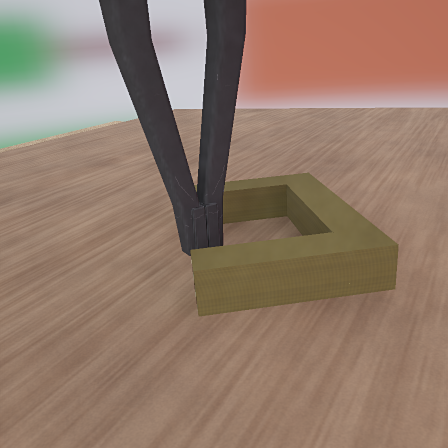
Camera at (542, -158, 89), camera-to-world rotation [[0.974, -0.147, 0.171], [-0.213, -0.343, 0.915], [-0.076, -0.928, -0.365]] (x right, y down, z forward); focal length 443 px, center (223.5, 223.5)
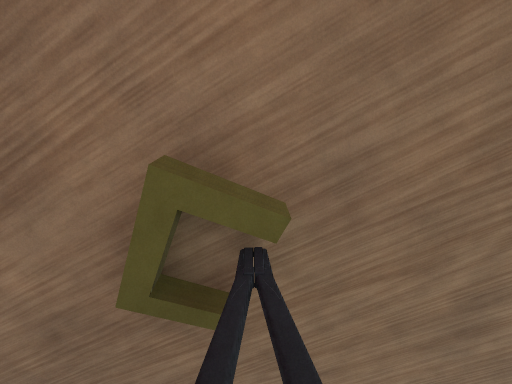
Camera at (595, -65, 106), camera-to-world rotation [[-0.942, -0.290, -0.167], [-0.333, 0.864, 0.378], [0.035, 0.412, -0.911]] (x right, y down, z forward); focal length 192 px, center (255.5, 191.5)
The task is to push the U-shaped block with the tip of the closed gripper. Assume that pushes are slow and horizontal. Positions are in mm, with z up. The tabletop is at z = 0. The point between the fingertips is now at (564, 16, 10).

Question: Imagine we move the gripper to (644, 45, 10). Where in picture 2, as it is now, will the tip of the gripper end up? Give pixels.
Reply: (118, 258)

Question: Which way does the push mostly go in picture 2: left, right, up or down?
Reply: left

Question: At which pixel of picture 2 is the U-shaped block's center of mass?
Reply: (184, 252)

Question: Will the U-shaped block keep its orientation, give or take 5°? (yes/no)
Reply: yes
